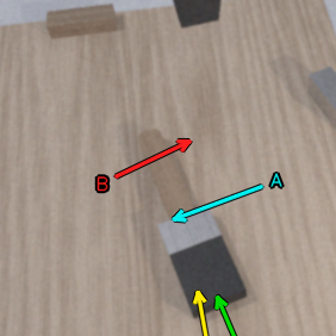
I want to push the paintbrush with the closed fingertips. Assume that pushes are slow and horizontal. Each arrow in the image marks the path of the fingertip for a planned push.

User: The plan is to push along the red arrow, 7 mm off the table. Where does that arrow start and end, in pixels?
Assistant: From [116, 176] to [189, 141]

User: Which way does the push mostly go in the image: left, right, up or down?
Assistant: right

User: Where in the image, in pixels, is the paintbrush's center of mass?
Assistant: [186, 223]

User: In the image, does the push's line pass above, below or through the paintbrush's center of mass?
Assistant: Above it

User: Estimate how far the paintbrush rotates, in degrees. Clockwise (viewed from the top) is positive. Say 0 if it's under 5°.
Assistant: 25
